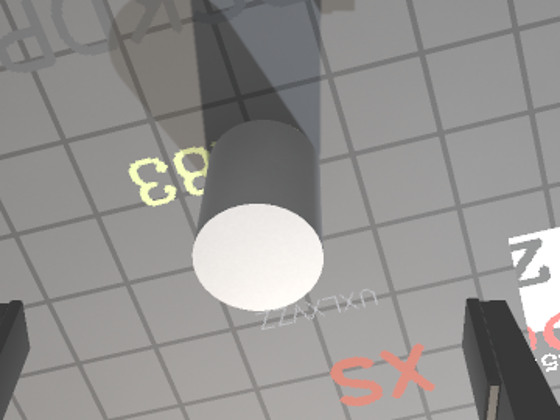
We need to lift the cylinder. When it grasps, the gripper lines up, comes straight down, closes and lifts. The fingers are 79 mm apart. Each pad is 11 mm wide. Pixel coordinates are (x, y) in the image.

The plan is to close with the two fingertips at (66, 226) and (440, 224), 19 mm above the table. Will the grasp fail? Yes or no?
No
